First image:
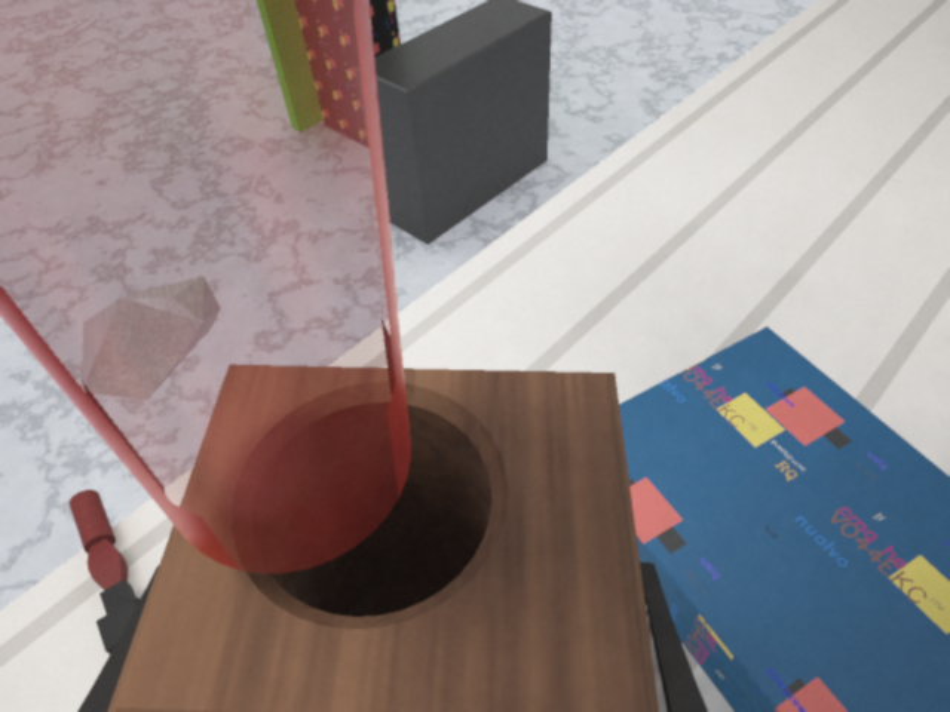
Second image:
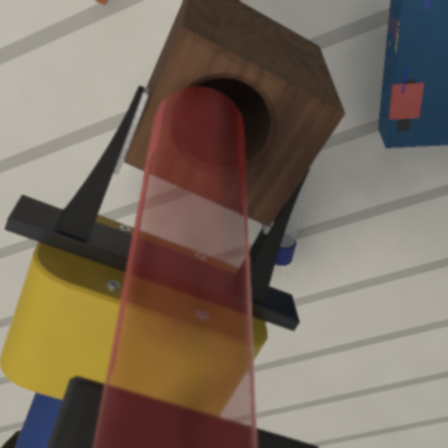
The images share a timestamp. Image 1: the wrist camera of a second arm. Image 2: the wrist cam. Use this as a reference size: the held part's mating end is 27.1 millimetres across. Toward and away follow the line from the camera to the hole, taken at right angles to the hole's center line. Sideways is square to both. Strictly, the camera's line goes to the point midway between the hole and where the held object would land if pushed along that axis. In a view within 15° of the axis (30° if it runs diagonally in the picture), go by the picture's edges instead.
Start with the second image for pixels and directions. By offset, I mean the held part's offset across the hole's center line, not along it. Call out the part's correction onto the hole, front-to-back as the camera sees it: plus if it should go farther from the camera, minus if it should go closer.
+3 mm

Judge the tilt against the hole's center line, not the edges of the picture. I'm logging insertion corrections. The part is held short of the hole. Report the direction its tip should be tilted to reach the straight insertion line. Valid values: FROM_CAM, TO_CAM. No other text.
FROM_CAM

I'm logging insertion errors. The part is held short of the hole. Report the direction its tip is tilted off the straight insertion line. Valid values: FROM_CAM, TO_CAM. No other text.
TO_CAM

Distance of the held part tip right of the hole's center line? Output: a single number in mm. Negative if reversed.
-8

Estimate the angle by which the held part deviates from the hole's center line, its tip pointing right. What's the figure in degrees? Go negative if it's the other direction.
-1
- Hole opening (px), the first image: (371, 489)
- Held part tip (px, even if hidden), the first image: (291, 458)
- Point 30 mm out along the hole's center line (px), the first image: (329, 321)
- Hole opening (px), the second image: (223, 127)
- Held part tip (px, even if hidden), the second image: (198, 128)
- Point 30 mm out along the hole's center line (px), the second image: (222, 173)
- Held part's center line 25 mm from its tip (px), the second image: (195, 174)
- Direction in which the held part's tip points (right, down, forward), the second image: [0.00, -0.71, 0.70]
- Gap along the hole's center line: 8 mm
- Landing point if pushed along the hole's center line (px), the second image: (199, 117)
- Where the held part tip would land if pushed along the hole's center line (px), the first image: (305, 492)
